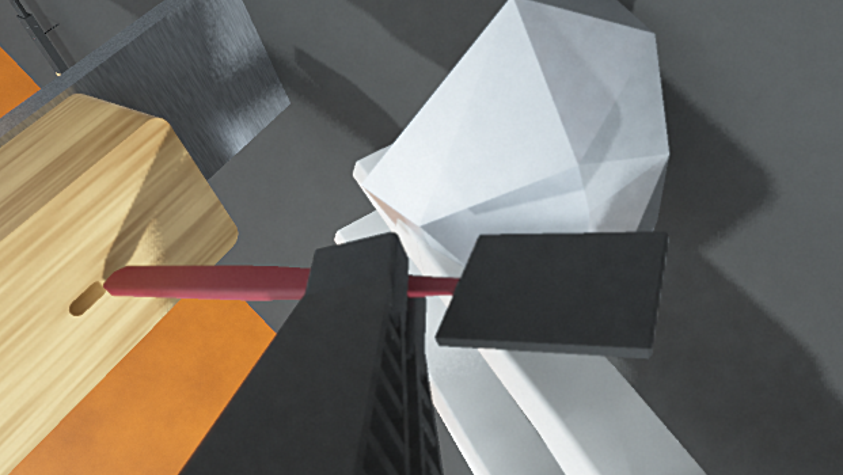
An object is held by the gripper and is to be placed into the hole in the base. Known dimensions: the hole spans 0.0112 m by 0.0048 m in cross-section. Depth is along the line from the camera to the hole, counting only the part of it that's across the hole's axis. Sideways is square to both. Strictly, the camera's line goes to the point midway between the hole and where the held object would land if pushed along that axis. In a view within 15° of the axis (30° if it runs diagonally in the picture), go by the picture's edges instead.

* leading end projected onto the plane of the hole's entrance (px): (109, 279)
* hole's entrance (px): (88, 298)
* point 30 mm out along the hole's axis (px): (159, 338)
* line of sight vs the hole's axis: 36°
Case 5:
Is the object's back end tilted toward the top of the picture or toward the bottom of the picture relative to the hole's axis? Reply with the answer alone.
up
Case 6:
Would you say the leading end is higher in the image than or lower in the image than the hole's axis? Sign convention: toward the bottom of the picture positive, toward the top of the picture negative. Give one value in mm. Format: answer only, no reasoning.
-6.9
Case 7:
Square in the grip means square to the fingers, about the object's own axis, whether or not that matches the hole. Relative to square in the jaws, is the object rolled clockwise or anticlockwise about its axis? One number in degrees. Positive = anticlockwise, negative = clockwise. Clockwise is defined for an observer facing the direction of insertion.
0
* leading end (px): (111, 280)
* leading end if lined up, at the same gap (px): (90, 299)
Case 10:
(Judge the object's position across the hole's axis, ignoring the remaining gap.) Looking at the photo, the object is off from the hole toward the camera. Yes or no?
No
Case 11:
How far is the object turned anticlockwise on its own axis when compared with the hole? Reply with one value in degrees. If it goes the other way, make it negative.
-6
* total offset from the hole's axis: 7.1 mm
